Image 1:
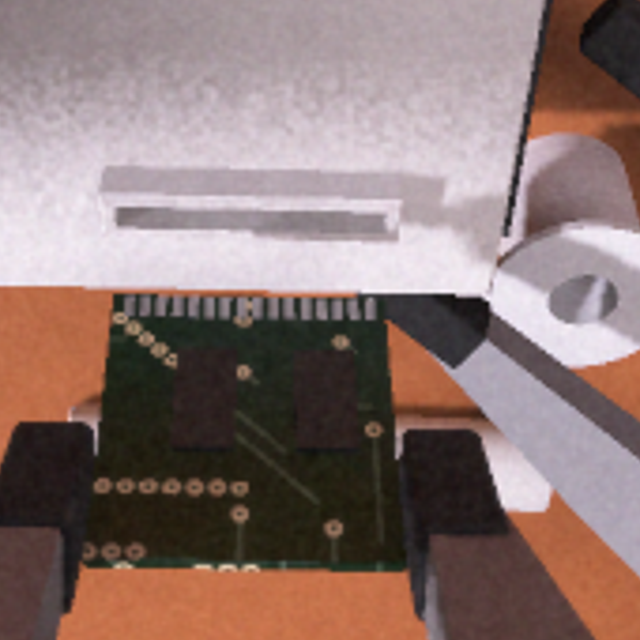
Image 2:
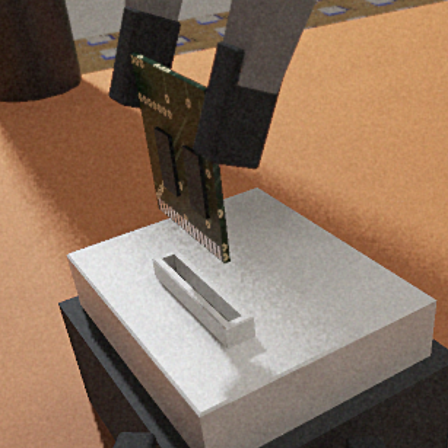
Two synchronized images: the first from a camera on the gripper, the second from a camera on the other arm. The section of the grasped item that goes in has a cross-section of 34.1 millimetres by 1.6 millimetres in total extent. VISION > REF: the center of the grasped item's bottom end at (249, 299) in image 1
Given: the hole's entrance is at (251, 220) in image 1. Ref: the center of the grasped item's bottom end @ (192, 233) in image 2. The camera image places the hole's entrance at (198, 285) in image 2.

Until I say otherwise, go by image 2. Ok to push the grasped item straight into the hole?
Yes. It's lined up and straight, so slide it straight in.
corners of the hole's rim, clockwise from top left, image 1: (114, 206), (387, 212), (385, 233), (116, 228)
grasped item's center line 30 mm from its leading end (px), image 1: (246, 494)
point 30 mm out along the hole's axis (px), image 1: (247, 391)
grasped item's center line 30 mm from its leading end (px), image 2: (174, 113)
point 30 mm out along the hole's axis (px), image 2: (182, 177)
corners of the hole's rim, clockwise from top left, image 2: (161, 258), (173, 253), (242, 315), (228, 322)
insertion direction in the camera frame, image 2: [0.07, 0.79, 0.61]
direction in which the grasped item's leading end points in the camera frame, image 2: [0.07, 0.79, 0.61]
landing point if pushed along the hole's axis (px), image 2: (200, 284)
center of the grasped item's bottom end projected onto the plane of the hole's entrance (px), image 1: (251, 218)
